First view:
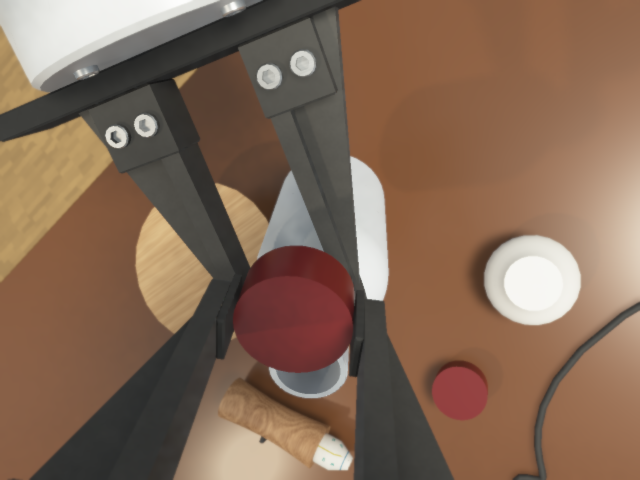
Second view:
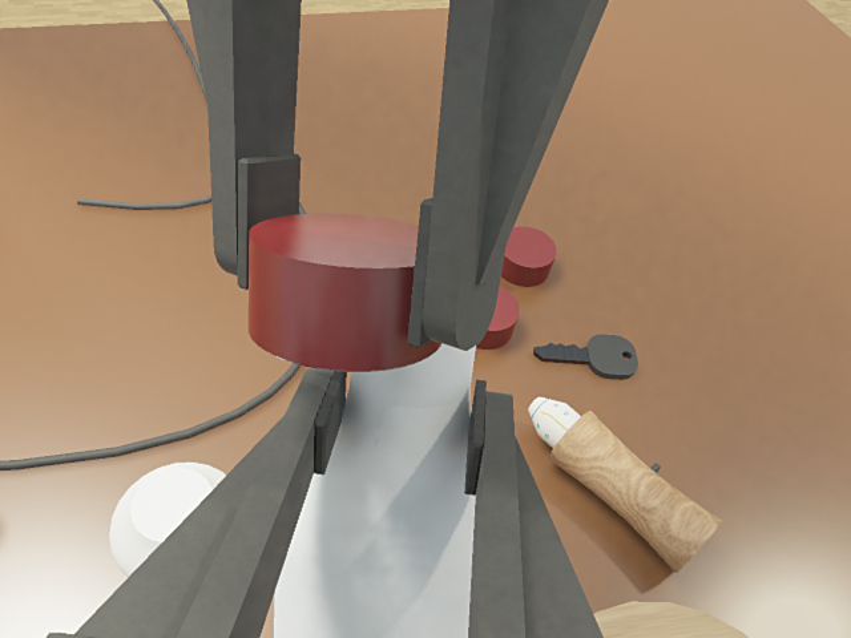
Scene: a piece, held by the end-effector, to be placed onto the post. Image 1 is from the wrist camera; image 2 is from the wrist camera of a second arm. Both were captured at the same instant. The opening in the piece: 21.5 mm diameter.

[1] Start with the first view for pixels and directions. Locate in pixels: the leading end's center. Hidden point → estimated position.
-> (299, 292)
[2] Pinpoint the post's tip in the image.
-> (307, 369)
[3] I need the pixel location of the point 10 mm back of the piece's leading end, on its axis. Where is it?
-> (294, 319)
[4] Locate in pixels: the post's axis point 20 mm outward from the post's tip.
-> (298, 433)
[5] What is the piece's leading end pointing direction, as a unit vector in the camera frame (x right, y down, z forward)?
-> [0.08, -0.48, 0.87]
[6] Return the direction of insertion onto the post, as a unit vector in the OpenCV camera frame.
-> [0.08, -0.48, 0.87]
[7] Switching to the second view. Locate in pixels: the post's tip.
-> (419, 294)
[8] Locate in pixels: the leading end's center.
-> (346, 331)
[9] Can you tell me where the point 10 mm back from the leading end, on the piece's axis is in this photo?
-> (351, 256)
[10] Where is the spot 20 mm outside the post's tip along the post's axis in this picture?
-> (432, 167)
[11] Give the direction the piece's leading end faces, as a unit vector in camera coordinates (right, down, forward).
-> [-0.10, 0.93, 0.35]
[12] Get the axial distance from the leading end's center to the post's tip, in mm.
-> 1.8 mm
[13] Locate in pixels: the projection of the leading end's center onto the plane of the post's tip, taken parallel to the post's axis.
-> (346, 344)
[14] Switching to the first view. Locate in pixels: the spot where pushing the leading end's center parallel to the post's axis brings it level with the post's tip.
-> (300, 288)
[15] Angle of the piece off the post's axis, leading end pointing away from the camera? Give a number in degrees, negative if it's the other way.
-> 0
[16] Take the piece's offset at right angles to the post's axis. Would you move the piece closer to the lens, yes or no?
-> No
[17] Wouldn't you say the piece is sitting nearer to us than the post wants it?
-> Yes
